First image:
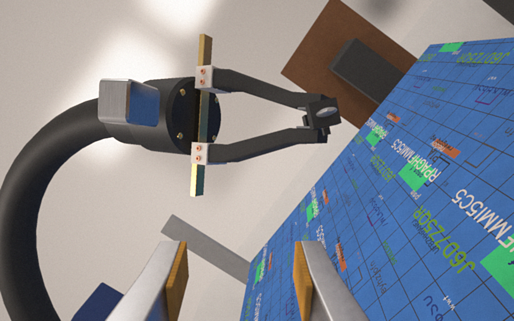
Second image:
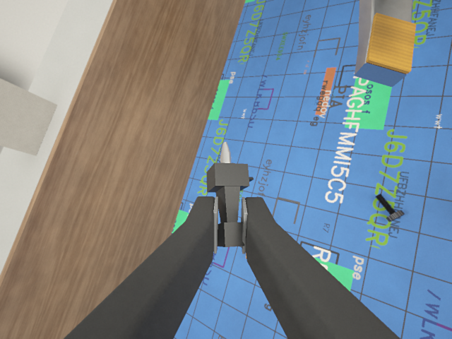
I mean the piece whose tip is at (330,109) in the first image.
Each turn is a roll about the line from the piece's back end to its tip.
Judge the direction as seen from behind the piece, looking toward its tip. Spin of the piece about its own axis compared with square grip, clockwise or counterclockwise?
clockwise
